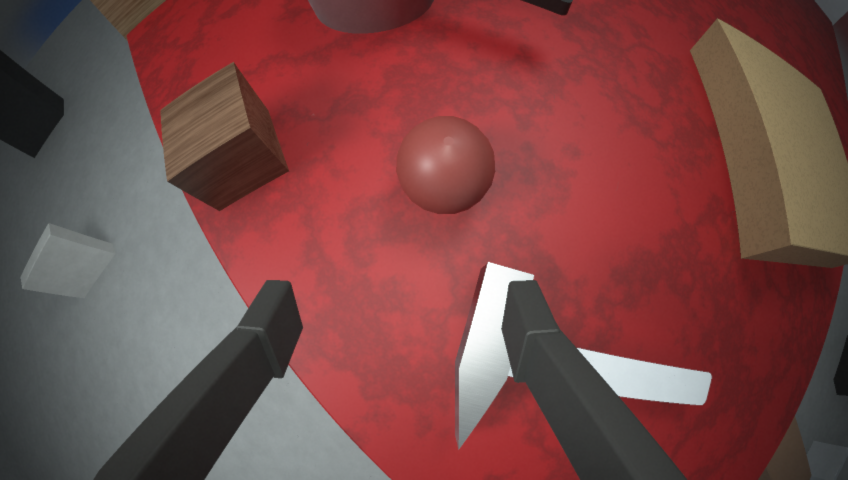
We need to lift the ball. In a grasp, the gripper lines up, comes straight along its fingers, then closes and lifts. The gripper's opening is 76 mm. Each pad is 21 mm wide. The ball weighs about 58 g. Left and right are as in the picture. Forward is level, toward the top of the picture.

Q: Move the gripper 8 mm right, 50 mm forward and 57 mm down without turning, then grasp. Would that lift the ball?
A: No
